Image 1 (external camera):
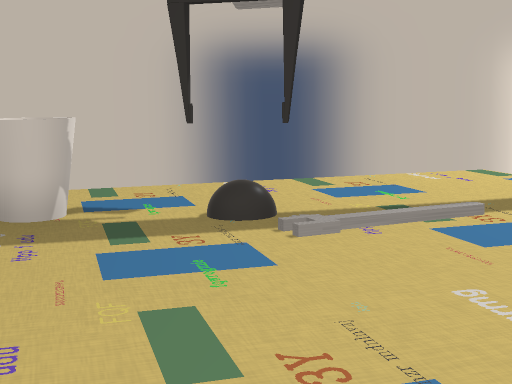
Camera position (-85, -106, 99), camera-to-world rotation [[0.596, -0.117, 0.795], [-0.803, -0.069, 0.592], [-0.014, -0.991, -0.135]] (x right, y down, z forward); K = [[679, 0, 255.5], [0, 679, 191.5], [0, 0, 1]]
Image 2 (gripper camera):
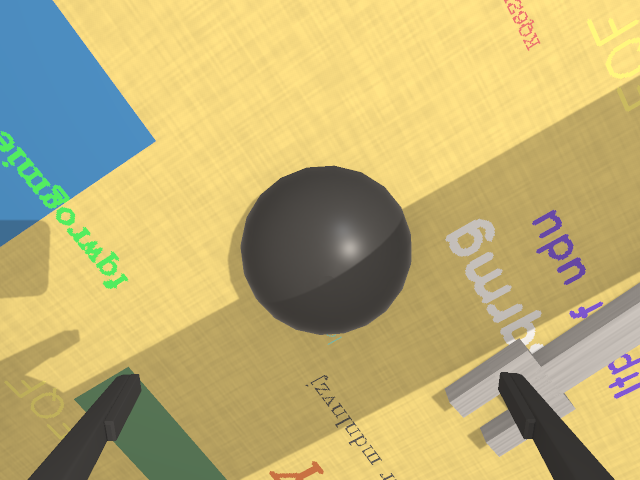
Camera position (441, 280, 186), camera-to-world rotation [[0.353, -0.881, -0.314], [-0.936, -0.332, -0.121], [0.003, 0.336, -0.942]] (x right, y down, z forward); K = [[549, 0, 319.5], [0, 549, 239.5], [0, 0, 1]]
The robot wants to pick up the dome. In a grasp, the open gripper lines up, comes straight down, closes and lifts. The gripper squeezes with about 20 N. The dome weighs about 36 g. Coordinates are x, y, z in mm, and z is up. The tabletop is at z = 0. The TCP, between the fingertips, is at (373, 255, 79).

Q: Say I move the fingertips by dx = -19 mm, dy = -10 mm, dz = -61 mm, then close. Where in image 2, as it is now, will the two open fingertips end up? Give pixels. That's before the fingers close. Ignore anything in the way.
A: (208, 331) and (443, 330)

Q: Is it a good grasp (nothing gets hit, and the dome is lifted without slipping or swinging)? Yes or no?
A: No
